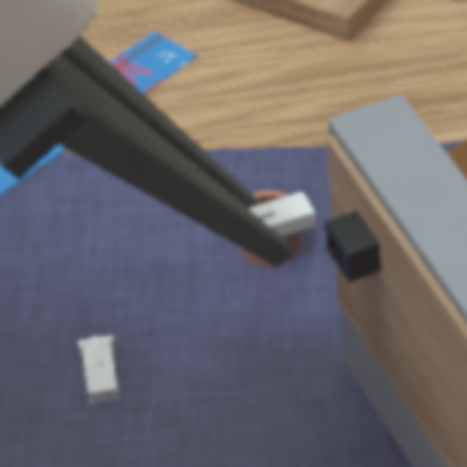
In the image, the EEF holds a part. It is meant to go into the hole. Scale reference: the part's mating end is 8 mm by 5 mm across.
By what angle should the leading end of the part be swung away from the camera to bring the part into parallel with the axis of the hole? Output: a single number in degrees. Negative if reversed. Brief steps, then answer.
If it were straight, the part would be seen about 75° from end-on
It's seen about 76° from end-on
Its tail end leans 76 - 75 = 1° away from the camera, so its leading end points towards the camera
=> 1
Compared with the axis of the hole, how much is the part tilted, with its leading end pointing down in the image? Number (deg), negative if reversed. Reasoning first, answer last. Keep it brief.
Leading end at x=309, y=208
10 mm back along its center line: x=271, y=220
If it were straight, that would be at x=271, y=221
The difference has a component of 1.5 px up in the image
At about 4.07 px/mm, that's 1.5 / 4.07 = 0.4 mm
Its tail end leans asin(0.4 / 10) = 2° that way, so its leading end points down in the image
=> 2
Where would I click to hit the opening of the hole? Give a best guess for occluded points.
x=337, y=252
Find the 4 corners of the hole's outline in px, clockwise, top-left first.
x=329, y=234, x=343, y=255, x=344, y=270, x=330, y=249
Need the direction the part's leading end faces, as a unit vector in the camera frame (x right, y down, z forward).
[0.88, -0.30, 0.36]
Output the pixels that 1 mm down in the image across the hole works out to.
3.9
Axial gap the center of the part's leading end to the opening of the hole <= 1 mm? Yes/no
no
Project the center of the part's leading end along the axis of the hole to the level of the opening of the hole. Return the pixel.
x=334, y=199
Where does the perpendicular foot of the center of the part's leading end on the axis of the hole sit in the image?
x=312, y=261
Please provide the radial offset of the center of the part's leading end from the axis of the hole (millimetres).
19.1
